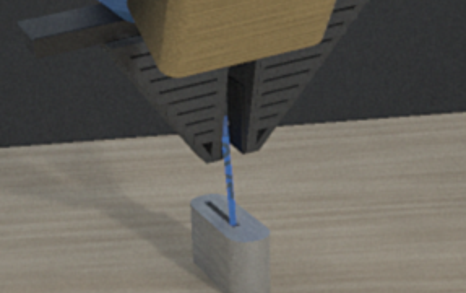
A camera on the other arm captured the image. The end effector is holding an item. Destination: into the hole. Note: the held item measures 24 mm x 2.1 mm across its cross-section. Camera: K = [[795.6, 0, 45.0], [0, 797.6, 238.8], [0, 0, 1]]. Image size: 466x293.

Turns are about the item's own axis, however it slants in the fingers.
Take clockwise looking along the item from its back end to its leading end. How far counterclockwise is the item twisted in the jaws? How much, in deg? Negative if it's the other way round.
-24
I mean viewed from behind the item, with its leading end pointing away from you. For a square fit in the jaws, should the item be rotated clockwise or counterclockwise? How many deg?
24° counterclockwise
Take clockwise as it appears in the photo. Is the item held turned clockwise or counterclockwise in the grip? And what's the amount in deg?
24° clockwise
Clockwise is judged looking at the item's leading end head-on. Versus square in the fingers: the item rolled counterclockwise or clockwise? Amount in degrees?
24° counterclockwise
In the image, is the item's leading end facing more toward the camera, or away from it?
away
